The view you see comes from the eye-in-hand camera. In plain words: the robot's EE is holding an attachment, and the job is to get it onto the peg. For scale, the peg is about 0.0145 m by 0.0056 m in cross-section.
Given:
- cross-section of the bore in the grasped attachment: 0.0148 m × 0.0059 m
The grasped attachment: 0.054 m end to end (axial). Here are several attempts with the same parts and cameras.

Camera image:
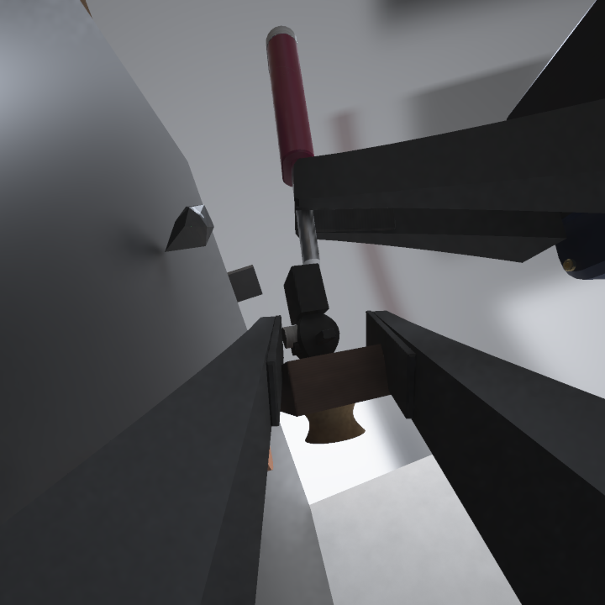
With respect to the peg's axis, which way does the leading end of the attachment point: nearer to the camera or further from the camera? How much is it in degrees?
nearer, 0.6°
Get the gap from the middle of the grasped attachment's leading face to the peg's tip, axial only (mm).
2.5 mm

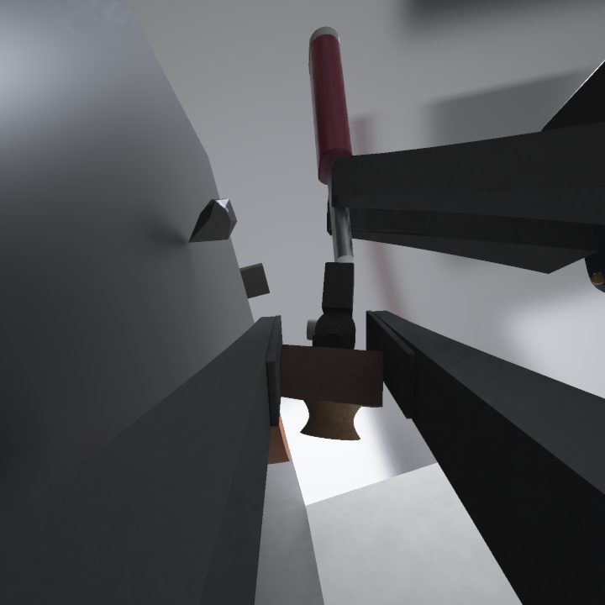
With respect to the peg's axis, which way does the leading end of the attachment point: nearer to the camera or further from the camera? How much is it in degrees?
further, 4.1°
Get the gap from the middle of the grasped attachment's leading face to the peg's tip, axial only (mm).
3.9 mm
